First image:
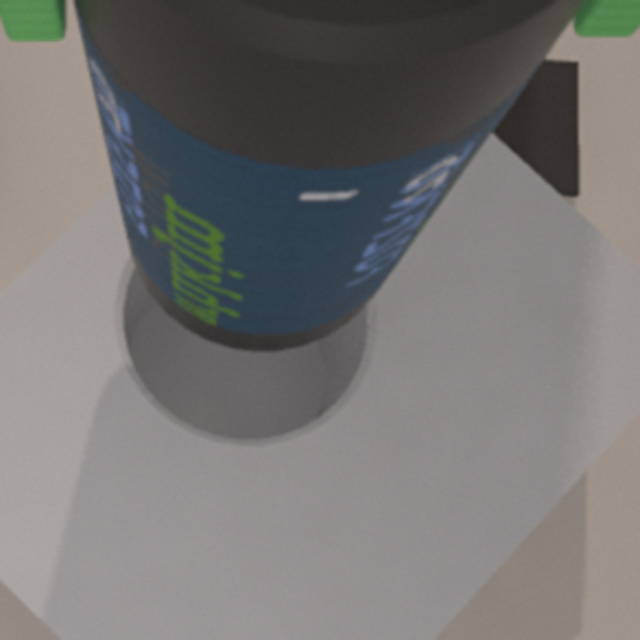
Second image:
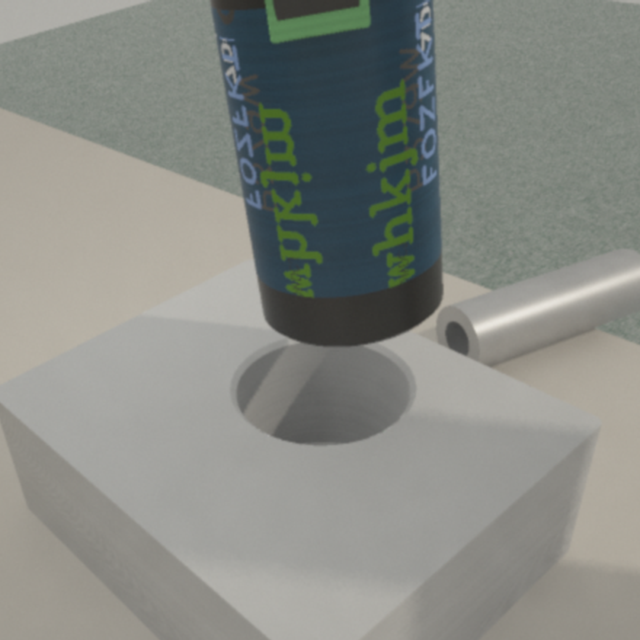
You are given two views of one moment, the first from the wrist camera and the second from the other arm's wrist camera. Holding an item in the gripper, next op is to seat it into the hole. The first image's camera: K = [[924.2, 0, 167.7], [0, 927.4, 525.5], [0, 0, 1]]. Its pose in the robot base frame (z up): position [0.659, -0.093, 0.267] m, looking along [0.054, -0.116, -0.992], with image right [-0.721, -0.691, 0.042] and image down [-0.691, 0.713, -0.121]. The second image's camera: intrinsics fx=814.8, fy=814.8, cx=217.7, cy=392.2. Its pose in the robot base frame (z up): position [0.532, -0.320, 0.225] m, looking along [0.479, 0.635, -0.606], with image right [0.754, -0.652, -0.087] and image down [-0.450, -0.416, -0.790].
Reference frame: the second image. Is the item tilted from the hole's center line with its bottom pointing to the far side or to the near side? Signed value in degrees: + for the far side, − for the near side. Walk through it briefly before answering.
If it were straight, the item would be seen about 58° from end-on
It's seen about 62° from end-on
Its tail end leans 62 - 58 = 4° to the far side, so its bottom points to the near side
Final answer: -4

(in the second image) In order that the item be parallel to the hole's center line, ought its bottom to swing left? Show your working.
Bottom at (351, 304)
50 mm back along its center line: (335, 147)
If it were straight, that would be at (354, 150)
The difference has a component of 18.4 px left
At about 3.61 px/mm, that's 18.4 / 3.61 = 5.1 mm
Its tail end leans asin(5.1 / 50) = 6° that way, so its bottom points right
Final answer: yes

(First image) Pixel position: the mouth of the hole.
(247, 315)

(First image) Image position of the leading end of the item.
(262, 217)

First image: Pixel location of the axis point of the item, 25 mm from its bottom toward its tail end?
(272, 167)

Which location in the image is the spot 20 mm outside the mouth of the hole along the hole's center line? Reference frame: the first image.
(258, 283)

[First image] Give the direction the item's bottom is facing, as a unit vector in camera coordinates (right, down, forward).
[0.03, 0.02, 1.00]

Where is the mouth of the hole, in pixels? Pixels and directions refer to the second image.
(321, 384)

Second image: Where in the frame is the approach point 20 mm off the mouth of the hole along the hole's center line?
(321, 335)

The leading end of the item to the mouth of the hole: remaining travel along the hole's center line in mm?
30.9 mm

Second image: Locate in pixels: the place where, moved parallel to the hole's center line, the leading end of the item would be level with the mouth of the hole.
(350, 382)

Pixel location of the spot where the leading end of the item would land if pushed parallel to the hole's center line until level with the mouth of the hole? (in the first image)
(243, 276)

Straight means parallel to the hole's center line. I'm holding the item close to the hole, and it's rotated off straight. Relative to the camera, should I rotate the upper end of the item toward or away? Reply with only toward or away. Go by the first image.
away

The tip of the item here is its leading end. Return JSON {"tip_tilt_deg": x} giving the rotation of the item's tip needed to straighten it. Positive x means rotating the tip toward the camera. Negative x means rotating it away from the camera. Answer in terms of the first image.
{"tip_tilt_deg": 7}
